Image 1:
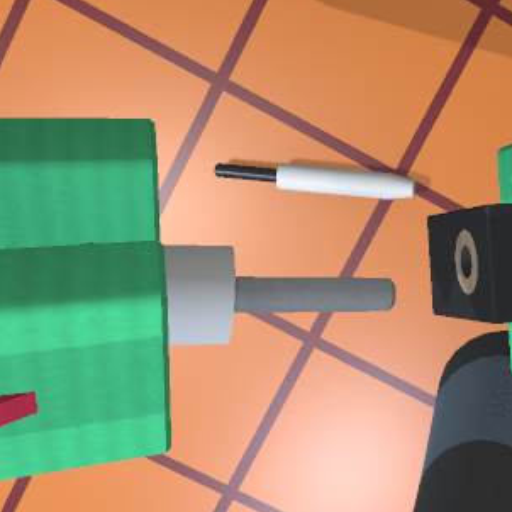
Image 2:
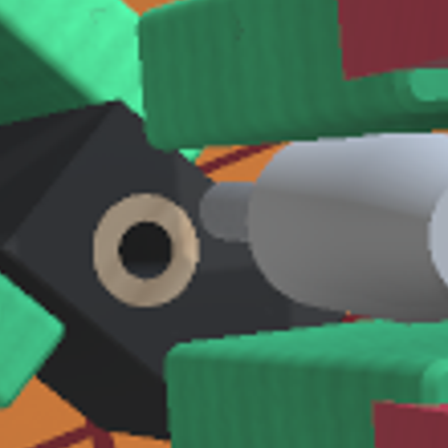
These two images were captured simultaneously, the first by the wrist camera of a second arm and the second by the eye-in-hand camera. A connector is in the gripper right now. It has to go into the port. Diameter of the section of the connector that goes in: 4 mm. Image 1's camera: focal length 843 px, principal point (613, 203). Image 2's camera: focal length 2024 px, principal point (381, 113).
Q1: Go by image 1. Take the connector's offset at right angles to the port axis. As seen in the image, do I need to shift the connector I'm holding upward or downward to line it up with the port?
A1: upward
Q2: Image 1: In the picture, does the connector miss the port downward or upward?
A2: It misses downward in the picture.
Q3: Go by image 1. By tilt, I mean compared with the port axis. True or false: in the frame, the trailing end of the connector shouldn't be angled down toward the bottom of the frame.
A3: False
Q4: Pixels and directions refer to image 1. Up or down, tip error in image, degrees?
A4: Down 5°
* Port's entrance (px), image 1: (466, 261)
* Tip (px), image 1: (393, 294)
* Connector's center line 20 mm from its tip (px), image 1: (209, 294)
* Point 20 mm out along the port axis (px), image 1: (299, 275)
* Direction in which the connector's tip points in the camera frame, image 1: [0.87, 0.05, 0.49]
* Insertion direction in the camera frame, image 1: [0.87, -0.04, 0.49]
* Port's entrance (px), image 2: (145, 250)
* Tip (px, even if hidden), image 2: (223, 209)
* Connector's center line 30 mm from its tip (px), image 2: (416, 228)
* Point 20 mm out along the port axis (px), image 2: (266, 245)
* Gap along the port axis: 0.95 cm
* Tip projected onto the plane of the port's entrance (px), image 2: (169, 214)
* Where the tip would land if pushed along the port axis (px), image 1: (468, 287)
